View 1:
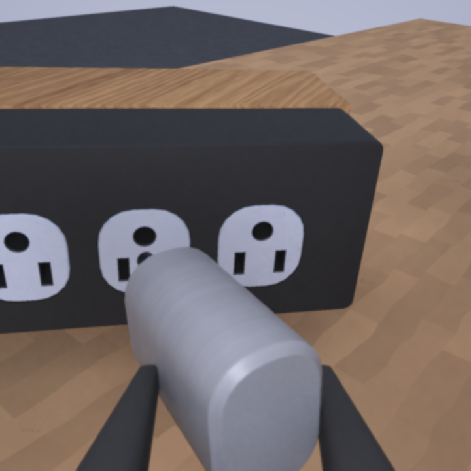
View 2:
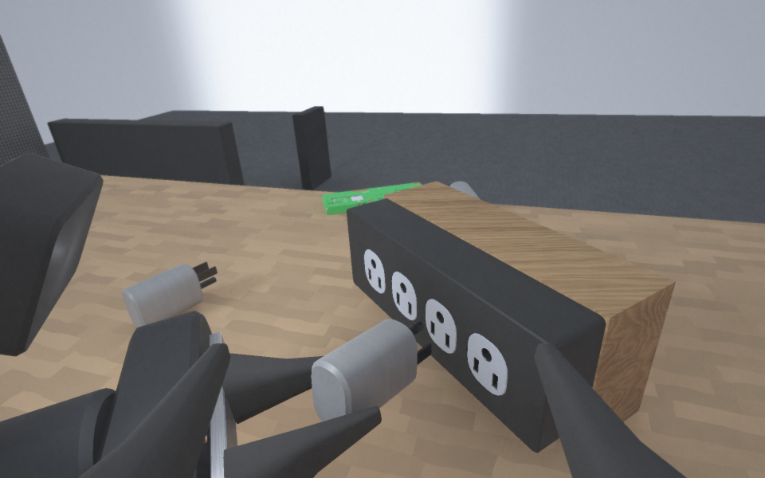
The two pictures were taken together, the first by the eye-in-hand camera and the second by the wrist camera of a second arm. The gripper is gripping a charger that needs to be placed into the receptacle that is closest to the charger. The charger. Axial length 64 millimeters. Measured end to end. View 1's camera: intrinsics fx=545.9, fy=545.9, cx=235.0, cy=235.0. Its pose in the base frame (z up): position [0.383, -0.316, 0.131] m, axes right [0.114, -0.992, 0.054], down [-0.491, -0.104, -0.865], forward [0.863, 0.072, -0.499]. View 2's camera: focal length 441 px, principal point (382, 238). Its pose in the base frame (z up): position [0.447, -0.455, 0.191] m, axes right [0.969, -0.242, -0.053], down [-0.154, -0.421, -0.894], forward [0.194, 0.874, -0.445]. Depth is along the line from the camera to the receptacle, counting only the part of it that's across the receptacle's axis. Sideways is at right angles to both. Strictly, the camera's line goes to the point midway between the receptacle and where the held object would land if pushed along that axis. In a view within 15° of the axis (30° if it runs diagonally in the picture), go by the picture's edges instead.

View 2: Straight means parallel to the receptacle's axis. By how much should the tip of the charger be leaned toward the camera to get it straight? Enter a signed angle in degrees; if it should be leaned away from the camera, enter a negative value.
18°

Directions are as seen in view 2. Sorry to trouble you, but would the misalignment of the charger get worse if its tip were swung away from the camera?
Yes

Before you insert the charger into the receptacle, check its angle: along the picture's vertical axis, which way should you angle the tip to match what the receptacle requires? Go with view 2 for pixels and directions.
Down

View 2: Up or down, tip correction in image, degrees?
Down 8°

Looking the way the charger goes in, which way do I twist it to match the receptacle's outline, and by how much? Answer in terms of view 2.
Clockwise, 3°

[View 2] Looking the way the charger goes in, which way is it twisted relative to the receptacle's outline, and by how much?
Counterclockwise, 3°
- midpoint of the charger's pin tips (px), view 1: (147, 278)
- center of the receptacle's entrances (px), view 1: (145, 254)
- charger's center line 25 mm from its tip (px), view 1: (184, 322)
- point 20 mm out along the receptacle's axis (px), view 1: (148, 294)
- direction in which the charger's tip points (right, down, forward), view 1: [-0.48, -0.35, 0.80]
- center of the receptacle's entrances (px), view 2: (439, 326)
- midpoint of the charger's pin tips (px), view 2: (420, 335)
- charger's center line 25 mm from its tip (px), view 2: (389, 357)
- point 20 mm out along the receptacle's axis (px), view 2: (408, 340)
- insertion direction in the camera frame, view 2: [0.86, -0.27, 0.44]
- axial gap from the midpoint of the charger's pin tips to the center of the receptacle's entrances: 0.012 m
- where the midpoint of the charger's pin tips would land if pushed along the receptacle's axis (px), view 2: (439, 326)
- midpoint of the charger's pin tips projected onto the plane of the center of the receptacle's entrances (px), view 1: (145, 254)

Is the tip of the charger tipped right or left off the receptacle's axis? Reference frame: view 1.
left
